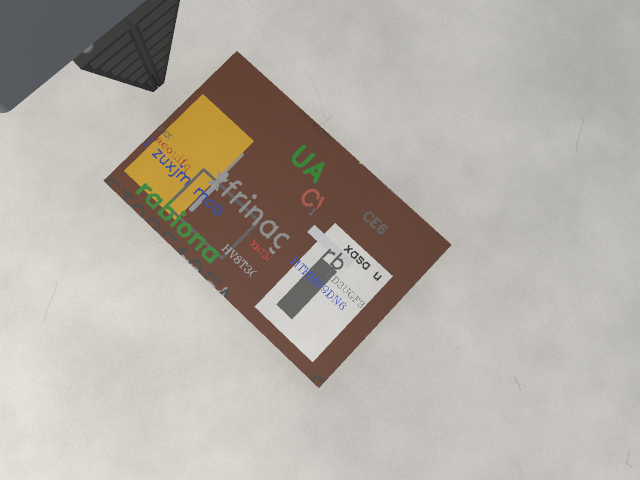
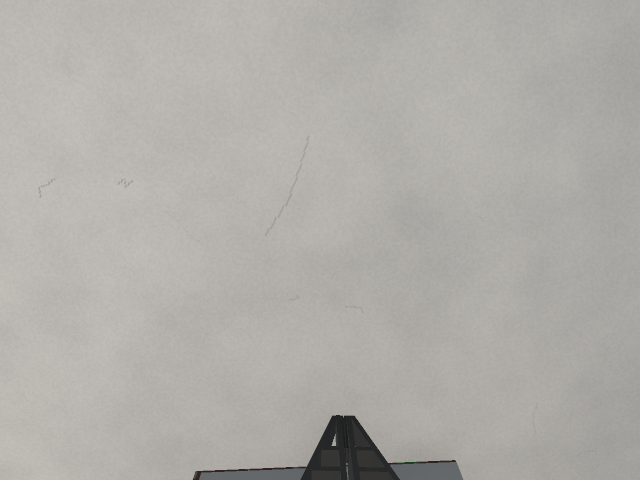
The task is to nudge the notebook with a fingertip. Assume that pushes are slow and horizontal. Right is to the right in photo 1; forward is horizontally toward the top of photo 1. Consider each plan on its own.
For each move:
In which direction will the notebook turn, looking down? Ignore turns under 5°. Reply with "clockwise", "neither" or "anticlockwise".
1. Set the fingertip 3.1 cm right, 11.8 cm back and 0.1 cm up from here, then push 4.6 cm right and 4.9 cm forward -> anticlockwise
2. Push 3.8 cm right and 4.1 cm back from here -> neither
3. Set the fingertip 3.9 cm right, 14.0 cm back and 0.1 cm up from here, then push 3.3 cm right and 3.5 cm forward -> anticlockwise
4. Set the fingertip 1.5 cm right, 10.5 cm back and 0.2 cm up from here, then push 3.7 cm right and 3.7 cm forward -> neither
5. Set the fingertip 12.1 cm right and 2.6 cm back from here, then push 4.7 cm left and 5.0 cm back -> clockwise
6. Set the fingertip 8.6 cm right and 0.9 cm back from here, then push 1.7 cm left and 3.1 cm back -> neither
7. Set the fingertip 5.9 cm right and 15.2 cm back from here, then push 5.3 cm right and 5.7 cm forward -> anticlockwise
